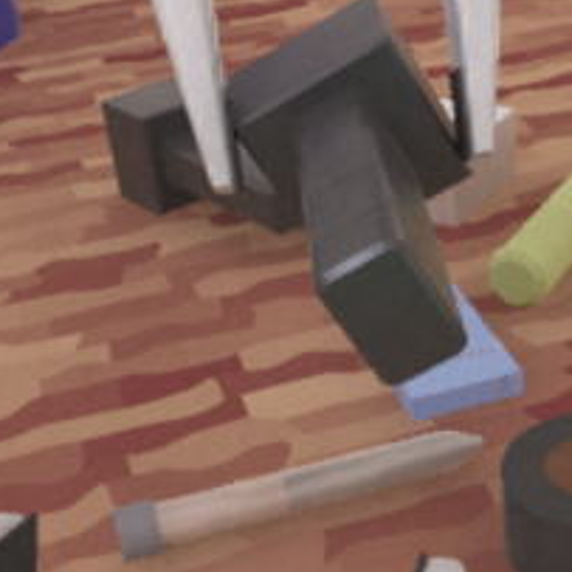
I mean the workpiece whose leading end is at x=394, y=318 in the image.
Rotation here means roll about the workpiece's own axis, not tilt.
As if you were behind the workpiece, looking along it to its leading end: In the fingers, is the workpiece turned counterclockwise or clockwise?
Clockwise
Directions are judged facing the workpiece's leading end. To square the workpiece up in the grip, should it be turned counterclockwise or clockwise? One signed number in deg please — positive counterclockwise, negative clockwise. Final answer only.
-25
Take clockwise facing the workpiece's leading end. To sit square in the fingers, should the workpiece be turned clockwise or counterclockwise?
Clockwise
